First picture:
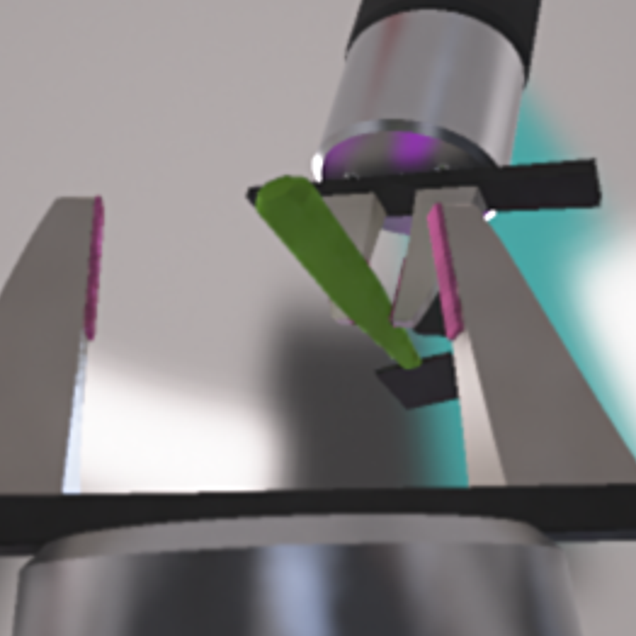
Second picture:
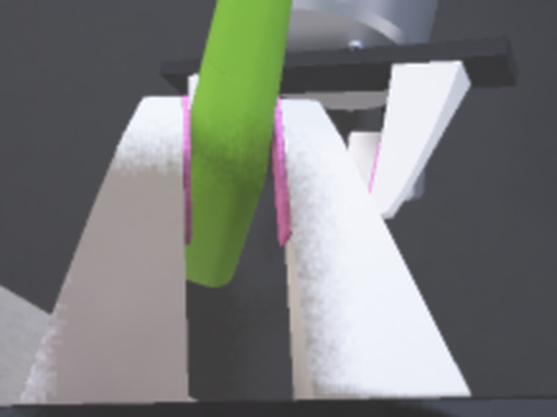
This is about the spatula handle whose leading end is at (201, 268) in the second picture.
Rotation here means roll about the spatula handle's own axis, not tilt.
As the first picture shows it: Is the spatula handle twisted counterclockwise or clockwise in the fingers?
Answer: counterclockwise
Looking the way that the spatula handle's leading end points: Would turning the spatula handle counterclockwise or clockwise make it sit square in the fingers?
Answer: counterclockwise
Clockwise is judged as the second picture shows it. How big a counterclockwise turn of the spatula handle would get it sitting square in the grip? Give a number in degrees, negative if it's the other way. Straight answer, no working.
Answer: 20
